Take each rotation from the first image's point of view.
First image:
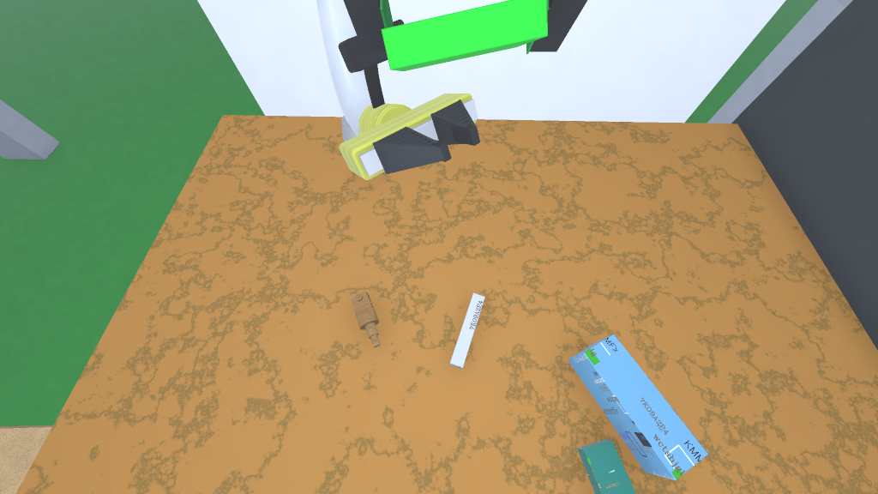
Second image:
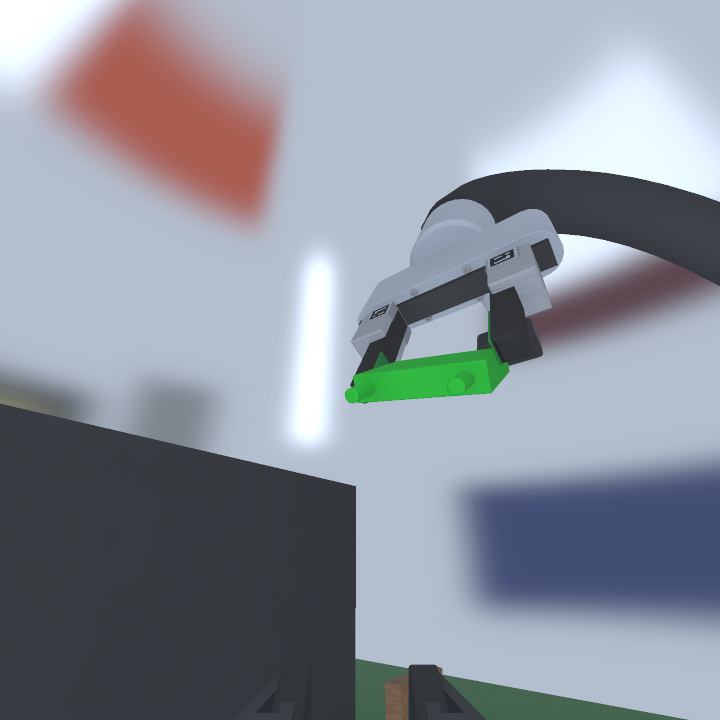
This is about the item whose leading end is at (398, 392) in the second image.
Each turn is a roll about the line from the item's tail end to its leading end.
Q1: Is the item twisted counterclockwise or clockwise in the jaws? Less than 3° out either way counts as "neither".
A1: Counterclockwise
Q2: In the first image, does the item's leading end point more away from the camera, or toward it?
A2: Away
